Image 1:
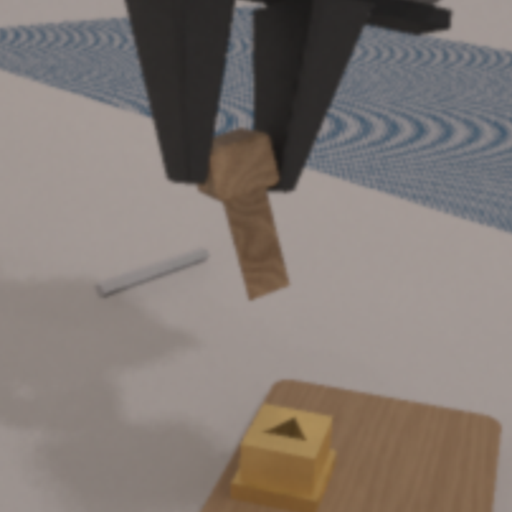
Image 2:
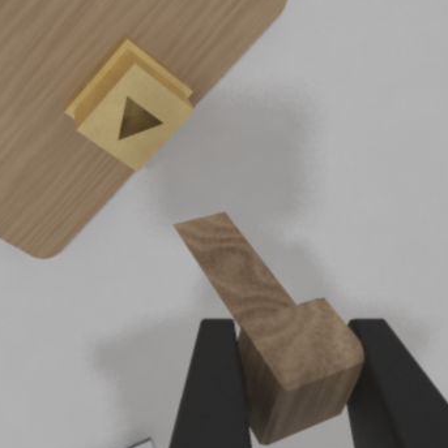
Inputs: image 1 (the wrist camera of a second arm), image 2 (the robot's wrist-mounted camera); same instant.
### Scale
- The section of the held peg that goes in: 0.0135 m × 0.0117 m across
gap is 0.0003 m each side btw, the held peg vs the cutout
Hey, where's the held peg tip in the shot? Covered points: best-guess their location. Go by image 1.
[264, 290]
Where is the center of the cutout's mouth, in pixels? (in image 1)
[288, 430]
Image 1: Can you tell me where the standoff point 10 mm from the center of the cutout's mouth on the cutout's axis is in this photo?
[290, 402]
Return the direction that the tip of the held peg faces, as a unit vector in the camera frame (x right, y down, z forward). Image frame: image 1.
[0.24, 0.88, 0.41]
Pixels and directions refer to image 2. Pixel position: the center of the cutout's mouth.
[136, 120]
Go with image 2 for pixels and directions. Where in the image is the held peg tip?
[196, 230]
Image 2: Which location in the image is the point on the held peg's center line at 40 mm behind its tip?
[297, 375]
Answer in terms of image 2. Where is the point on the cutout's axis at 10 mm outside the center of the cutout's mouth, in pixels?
[141, 135]
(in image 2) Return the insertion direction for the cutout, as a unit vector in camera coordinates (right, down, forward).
[-0.18, -0.43, 0.88]
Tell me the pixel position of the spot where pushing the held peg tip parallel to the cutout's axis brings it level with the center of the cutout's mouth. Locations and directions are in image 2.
[160, 142]
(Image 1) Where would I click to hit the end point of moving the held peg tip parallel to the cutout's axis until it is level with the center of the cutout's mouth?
[257, 422]
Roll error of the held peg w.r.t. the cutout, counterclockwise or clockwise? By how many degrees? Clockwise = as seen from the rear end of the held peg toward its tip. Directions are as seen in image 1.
Counterclockwise, 39°
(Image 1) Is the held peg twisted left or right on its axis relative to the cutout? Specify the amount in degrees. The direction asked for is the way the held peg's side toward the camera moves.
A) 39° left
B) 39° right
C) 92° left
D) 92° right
B
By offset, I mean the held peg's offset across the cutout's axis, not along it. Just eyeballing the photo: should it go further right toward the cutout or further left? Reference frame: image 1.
It should go further right.
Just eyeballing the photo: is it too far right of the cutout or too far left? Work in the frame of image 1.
It's too far left.
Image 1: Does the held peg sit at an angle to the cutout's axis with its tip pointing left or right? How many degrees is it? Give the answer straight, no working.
Right, 17°
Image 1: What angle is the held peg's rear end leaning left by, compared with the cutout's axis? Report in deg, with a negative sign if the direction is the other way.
+17
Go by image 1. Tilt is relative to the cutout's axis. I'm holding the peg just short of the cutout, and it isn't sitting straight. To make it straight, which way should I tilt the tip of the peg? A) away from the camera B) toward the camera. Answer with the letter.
A
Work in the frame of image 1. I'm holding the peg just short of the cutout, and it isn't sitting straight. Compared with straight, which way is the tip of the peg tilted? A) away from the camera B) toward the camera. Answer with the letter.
B
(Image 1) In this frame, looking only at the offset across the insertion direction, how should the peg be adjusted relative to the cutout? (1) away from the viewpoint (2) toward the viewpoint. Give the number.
2
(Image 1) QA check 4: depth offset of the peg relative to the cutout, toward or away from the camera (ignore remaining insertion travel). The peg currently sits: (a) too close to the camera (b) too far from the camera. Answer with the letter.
b
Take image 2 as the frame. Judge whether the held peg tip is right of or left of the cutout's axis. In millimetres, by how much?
Right, 4 mm
